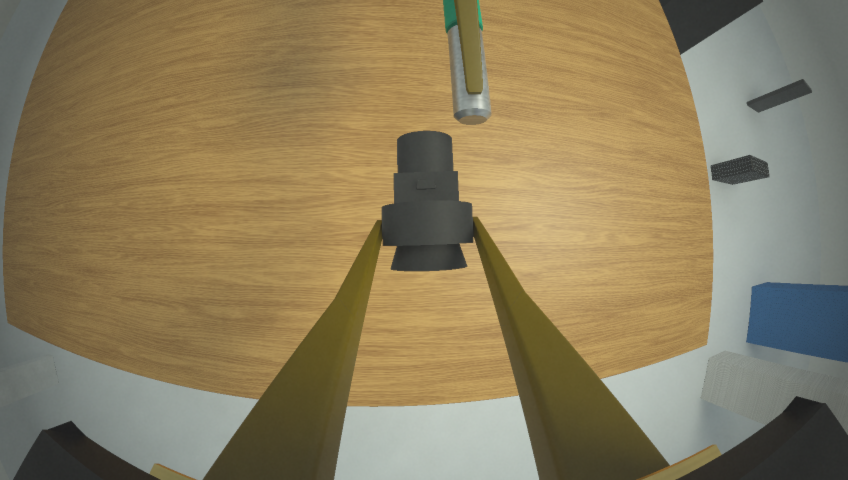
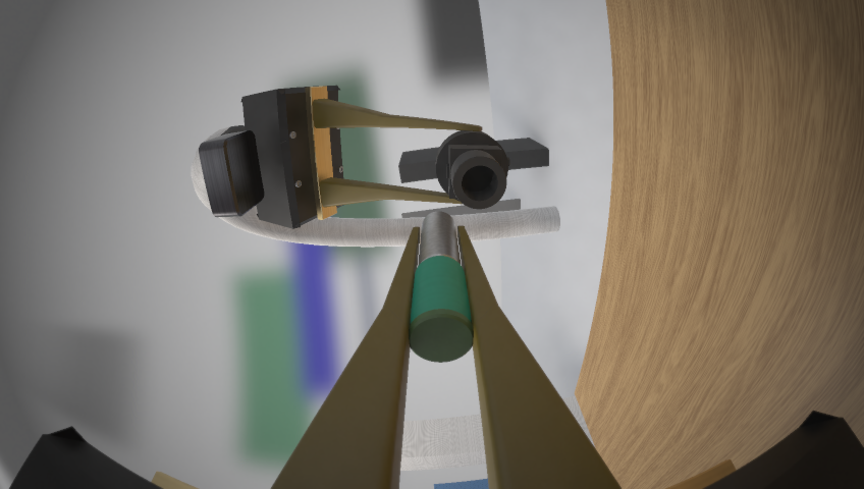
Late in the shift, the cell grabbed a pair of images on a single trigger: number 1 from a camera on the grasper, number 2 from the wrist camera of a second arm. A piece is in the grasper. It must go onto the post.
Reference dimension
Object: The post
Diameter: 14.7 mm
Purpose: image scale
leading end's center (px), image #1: [424, 139]
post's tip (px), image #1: [472, 120]
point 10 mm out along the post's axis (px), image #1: [474, 145]
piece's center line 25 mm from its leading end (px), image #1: [426, 196]
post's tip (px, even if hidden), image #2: [438, 225]
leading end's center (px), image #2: [479, 183]
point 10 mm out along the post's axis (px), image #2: [438, 217]
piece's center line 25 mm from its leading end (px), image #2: [473, 170]
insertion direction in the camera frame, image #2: [0.00, 0.42, -0.91]
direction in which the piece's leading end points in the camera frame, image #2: [0.00, 0.42, -0.91]
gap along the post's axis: 1.7 mm
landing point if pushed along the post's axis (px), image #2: [480, 184]
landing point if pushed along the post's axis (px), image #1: [424, 135]
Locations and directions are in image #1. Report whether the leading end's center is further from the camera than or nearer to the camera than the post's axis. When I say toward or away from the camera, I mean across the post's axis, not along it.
further
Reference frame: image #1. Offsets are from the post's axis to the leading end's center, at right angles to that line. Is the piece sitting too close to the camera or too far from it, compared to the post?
Too far
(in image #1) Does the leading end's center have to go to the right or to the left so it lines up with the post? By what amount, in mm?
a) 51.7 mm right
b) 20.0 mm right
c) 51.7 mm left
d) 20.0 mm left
b
